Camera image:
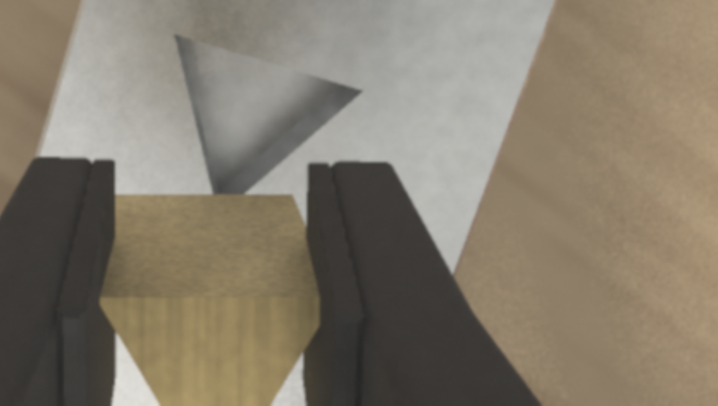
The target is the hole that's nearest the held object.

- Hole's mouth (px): [251, 114]
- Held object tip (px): [199, 246]
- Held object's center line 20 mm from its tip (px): [208, 312]
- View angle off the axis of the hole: 17 degrees
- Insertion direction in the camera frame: [0.05, -0.22, 0.97]
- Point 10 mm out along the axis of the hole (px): [254, 143]
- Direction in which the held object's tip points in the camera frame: [0.00, -0.10, 1.00]
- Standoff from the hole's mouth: 24.0 mm
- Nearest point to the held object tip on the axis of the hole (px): [257, 191]
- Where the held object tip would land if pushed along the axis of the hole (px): [201, 162]
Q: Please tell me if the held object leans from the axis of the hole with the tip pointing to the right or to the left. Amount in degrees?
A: Left, 3 degrees
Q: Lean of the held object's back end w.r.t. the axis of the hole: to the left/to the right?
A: Right
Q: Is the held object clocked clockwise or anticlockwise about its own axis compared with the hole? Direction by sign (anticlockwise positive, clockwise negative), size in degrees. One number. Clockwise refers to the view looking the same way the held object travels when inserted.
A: 17
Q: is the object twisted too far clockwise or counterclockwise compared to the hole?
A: counterclockwise
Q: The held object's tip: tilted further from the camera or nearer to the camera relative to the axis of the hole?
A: Further
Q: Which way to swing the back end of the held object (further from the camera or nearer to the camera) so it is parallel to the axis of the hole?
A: Further
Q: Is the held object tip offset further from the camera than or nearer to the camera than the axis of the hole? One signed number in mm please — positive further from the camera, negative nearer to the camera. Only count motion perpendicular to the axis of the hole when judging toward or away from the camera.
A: 5.4
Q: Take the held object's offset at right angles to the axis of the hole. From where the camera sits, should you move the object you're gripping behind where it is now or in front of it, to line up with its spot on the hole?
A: In front
